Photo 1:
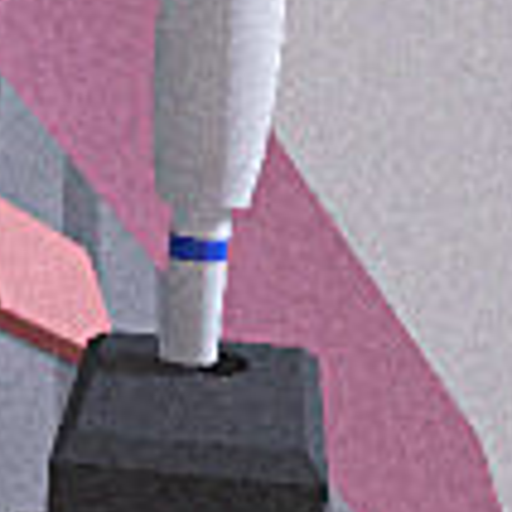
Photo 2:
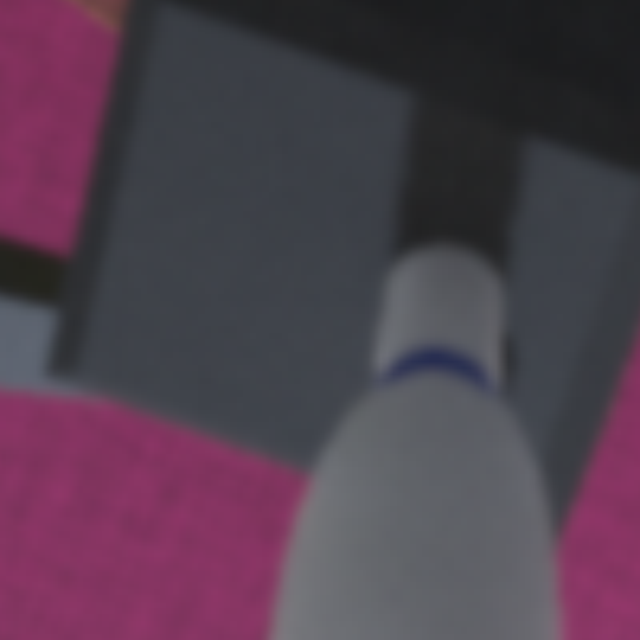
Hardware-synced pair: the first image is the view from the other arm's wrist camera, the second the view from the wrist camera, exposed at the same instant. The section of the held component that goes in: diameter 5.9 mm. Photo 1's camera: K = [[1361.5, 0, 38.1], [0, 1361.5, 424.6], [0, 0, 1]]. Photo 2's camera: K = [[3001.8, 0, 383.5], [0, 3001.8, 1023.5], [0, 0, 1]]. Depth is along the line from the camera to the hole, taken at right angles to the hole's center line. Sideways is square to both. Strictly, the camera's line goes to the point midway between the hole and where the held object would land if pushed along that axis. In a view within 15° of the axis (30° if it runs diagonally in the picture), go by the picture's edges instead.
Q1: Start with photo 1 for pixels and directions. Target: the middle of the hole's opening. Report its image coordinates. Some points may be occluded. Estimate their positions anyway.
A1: (218,362)
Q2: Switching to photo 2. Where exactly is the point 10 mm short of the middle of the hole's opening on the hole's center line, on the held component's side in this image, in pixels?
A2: (406,441)
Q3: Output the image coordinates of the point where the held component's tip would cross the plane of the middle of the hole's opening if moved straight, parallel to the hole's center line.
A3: (446,292)
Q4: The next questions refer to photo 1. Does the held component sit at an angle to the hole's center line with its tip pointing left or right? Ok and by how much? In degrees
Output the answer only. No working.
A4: Left, 0.7°
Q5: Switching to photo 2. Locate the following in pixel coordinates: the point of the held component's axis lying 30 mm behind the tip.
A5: (417,629)
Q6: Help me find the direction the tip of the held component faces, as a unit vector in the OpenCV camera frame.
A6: [0.05, -0.66, 0.75]
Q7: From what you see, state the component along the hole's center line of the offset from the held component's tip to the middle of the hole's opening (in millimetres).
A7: 0.6 mm
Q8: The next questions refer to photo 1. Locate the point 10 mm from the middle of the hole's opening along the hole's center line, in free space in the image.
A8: (226,271)
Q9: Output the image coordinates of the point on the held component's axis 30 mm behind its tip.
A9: (215,60)
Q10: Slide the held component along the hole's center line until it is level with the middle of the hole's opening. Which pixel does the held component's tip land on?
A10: (186,364)
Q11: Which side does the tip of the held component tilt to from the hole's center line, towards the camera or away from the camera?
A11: Towards
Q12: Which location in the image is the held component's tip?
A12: (187,358)
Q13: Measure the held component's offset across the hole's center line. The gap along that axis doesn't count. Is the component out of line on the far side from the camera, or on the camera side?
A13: On the camera side, 1.1 mm.
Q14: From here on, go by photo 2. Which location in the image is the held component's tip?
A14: (444,297)
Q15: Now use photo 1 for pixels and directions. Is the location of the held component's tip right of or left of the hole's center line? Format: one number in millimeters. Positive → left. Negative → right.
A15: +3.2
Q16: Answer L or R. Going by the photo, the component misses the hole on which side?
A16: L
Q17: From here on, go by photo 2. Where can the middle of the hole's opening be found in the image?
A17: (450,355)
